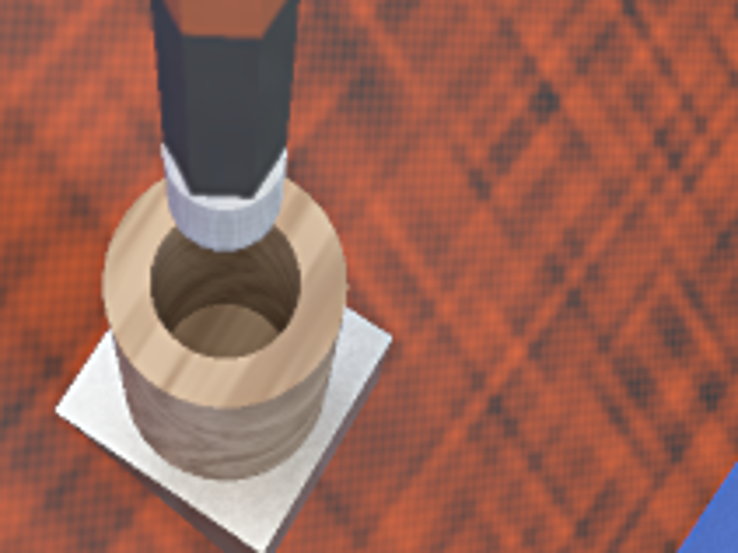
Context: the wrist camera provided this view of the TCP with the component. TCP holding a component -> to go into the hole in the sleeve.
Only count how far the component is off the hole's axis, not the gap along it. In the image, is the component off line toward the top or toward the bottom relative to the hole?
Toward the top
